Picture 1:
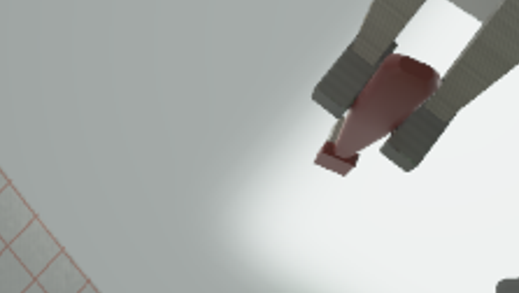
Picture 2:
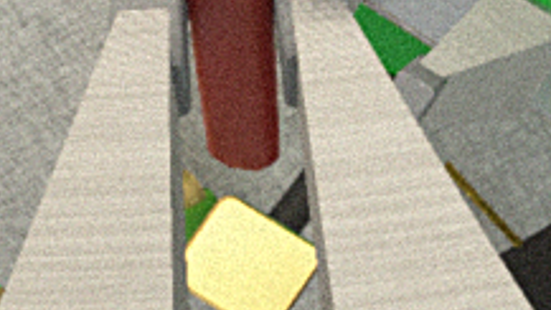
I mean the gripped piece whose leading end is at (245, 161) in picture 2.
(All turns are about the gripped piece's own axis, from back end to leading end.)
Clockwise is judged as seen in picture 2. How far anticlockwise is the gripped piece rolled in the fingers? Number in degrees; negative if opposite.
-15.0

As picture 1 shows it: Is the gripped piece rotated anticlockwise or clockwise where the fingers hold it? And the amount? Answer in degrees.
Anticlockwise, 15.0 degrees
